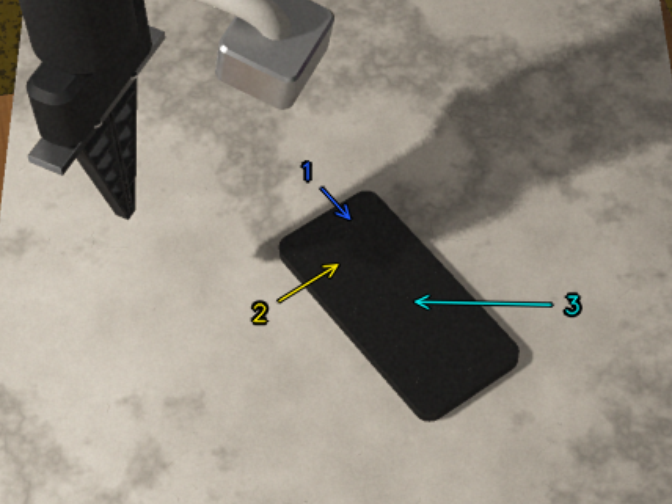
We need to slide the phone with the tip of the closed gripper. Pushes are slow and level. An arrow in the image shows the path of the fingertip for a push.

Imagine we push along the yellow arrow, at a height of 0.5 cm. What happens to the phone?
It slides, and turns clockwise by about 15° (seen from above).
